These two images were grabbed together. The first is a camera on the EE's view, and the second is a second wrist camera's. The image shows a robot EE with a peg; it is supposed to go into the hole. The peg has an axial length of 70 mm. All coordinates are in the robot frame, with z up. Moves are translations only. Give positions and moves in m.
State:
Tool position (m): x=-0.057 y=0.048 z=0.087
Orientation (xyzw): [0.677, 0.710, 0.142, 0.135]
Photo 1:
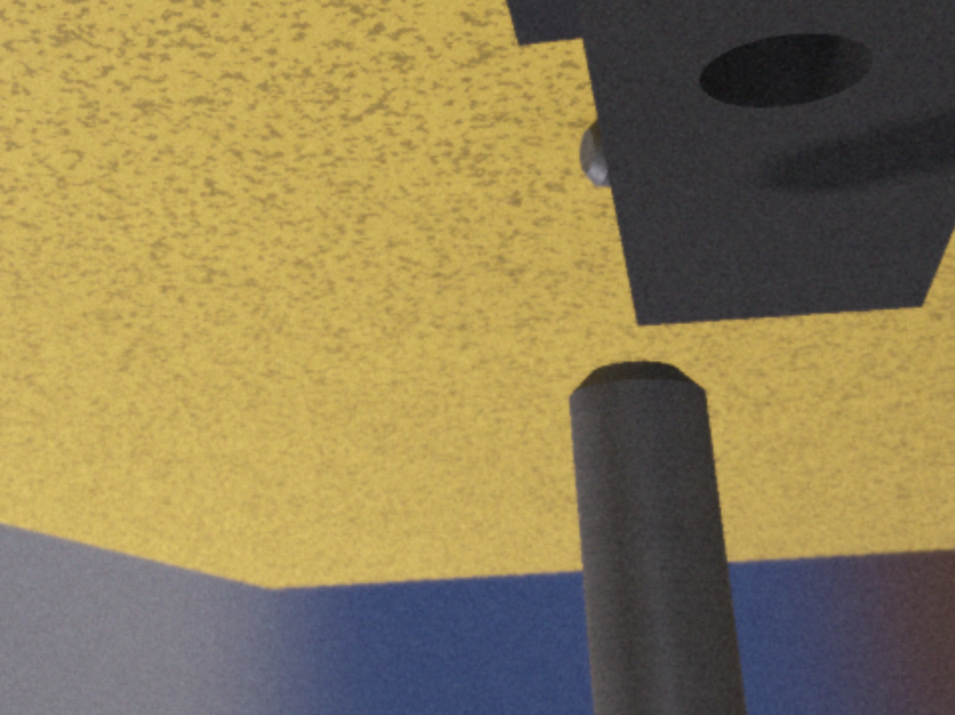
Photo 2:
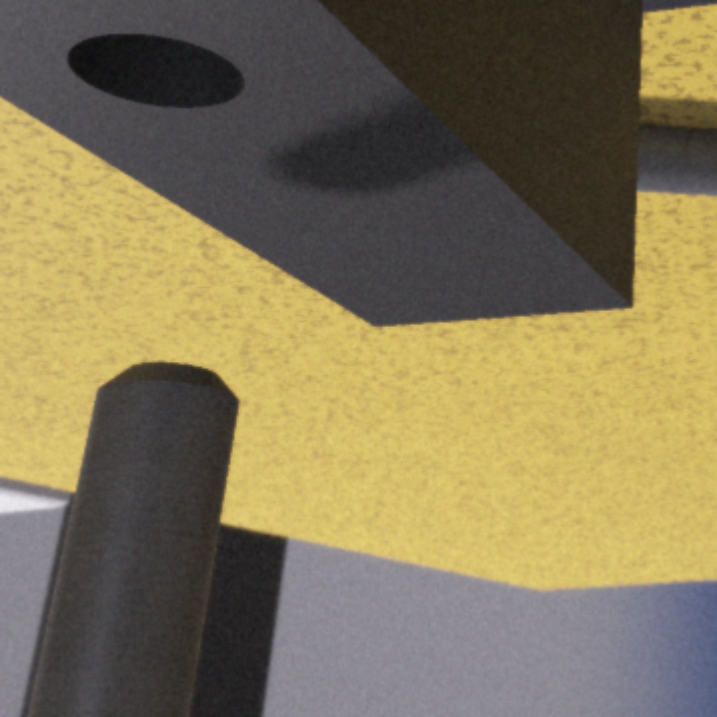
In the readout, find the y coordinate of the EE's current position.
0.048
